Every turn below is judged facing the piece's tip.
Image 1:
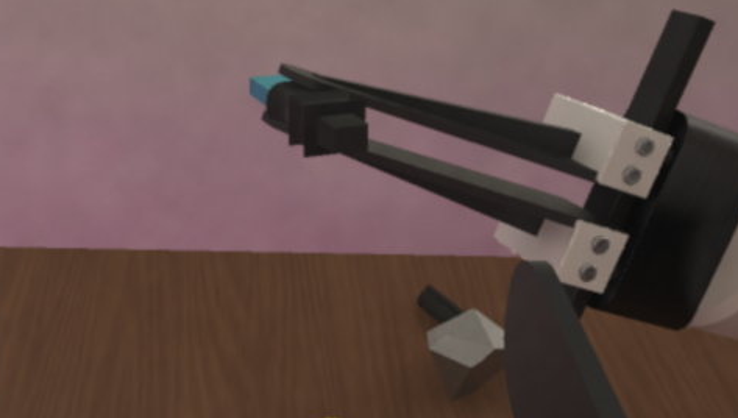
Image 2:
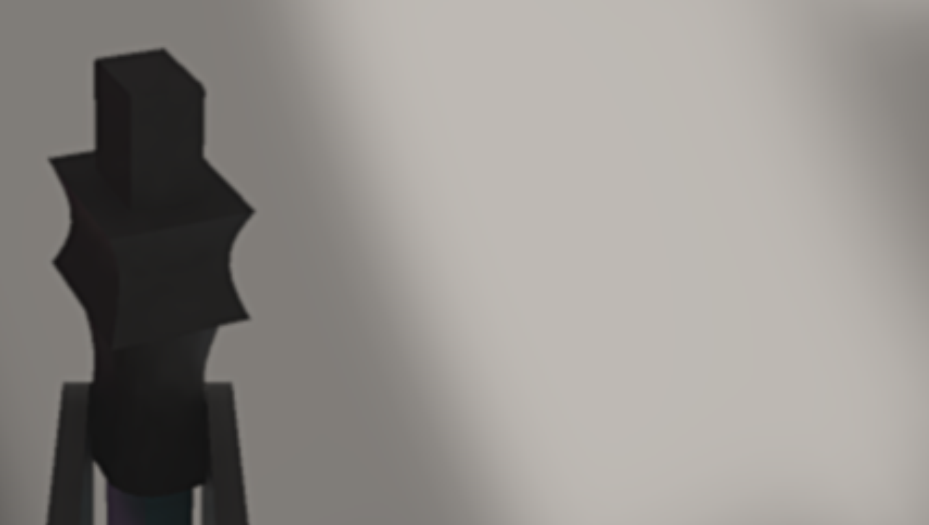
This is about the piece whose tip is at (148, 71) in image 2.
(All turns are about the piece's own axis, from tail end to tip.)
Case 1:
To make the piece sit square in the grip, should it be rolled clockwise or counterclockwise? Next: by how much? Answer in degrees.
clockwise, 22 degrees
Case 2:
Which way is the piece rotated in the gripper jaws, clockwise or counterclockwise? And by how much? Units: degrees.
counterclockwise, 22 degrees
